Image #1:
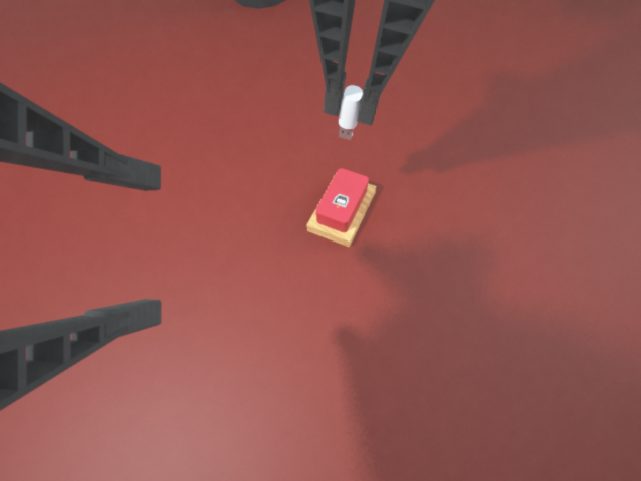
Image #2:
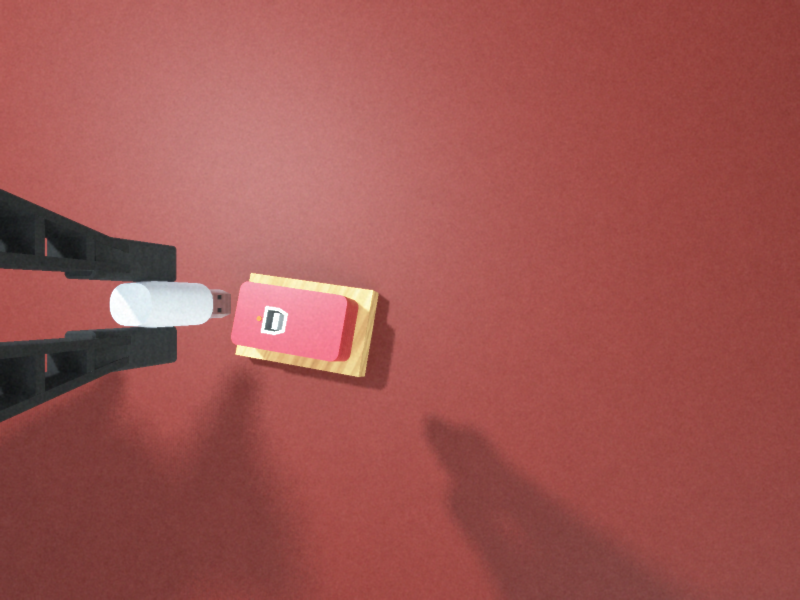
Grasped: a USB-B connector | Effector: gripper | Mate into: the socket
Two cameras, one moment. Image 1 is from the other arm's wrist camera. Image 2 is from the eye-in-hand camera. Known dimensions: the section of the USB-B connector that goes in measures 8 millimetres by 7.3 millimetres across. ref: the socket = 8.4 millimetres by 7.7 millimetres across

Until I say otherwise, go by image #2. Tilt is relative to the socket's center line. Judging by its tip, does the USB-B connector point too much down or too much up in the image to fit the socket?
up
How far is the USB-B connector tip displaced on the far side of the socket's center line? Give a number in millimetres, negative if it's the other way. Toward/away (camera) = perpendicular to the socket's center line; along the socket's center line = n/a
-10.7
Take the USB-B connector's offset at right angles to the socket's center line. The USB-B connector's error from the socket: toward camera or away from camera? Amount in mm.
Toward camera, 10.7 mm.
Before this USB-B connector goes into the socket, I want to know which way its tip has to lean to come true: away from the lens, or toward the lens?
Away from the lens
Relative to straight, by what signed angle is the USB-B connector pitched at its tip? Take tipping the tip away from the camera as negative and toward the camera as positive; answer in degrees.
+2°
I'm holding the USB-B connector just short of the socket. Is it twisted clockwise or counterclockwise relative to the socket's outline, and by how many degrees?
Counterclockwise, 8 degrees.
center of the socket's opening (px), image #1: x=341, y=200
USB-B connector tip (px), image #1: x=345, y=134
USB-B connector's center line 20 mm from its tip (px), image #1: x=349, y=111
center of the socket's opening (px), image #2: x=274, y=321
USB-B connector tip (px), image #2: x=220, y=303
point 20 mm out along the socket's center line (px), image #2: x=249, y=316
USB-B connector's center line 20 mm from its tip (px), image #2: x=172, y=304
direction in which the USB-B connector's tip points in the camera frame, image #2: [0.27, 0.01, 0.96]
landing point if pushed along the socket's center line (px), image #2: x=300, y=319
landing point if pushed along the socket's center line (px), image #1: x=344, y=189
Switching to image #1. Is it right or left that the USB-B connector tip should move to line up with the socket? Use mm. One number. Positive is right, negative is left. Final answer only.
-2.1
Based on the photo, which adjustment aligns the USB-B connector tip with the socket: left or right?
left
